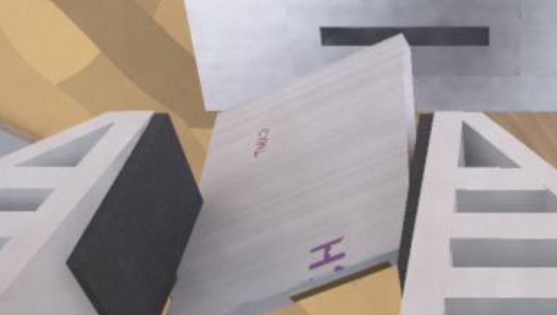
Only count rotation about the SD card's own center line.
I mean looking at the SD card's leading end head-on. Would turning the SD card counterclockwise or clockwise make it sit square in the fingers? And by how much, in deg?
counterclockwise, 22°
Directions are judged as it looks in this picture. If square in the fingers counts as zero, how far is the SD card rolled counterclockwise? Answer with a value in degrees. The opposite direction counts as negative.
22
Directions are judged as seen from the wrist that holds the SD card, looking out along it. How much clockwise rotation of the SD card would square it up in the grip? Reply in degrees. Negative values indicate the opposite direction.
22
